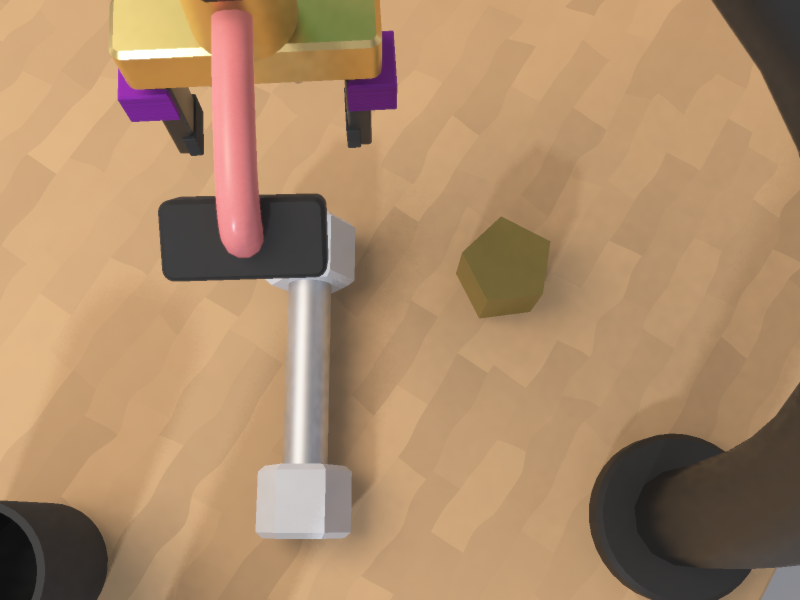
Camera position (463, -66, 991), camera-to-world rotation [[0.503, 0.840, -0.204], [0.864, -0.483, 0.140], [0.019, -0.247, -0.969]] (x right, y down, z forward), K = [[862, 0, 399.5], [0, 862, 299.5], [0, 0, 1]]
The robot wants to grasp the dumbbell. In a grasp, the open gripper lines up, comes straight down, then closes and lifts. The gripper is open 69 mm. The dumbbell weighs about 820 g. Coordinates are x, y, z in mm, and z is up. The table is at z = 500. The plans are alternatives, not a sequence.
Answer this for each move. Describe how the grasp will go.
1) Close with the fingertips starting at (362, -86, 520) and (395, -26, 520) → It's held firmly, and lifts cleanly.
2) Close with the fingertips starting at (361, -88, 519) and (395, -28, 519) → It's held firmly, and lifts cleanly.
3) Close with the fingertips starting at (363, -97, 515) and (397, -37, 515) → It's held firmly, and lifts cleanly.
